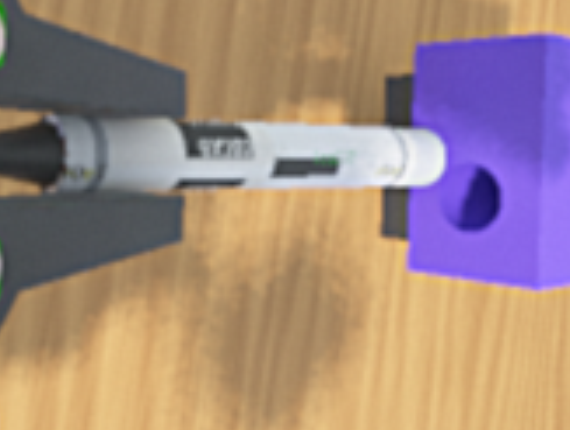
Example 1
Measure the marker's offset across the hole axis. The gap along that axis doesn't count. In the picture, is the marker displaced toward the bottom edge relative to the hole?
No
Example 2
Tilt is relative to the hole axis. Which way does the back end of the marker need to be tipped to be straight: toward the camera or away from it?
The back end needs to be tipped toward the camera.
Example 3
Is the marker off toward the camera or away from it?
away
